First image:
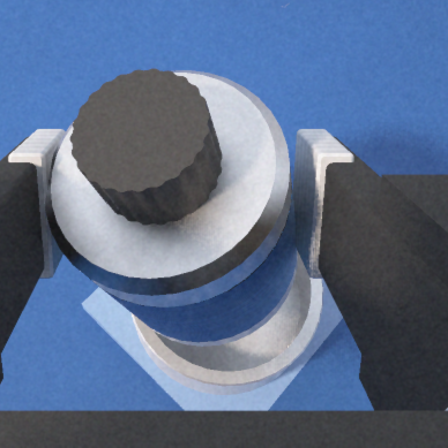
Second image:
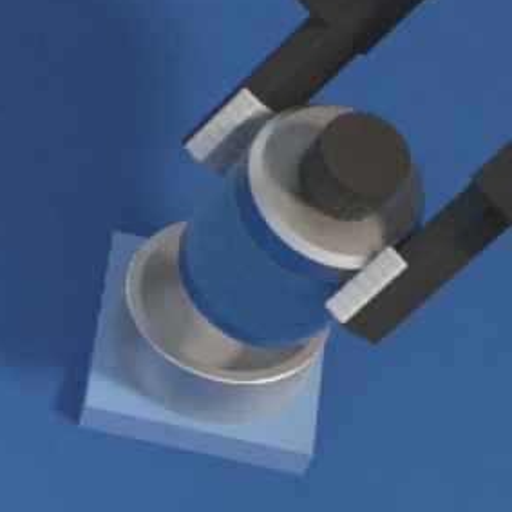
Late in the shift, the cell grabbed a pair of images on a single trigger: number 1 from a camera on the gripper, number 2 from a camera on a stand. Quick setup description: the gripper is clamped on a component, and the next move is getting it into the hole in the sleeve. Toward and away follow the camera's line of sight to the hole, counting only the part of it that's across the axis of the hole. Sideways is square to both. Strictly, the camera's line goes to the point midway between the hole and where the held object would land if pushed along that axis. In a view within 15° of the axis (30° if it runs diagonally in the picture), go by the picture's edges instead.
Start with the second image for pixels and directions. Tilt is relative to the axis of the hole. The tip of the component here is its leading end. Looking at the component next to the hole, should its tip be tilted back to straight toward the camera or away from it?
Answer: Its tip should be tilted back toward the camera.

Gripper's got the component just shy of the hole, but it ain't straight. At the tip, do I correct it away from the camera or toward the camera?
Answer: Toward

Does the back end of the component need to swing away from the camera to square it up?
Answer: Yes

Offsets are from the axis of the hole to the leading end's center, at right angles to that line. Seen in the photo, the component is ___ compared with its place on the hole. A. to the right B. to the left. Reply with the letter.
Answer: A

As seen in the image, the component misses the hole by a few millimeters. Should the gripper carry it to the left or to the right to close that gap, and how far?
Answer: To the left, 3.8 mm

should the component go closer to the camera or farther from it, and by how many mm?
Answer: farther from the camera, 3.8 mm

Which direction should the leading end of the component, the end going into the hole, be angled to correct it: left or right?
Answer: right

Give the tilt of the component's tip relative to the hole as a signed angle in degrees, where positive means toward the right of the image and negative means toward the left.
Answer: -11°
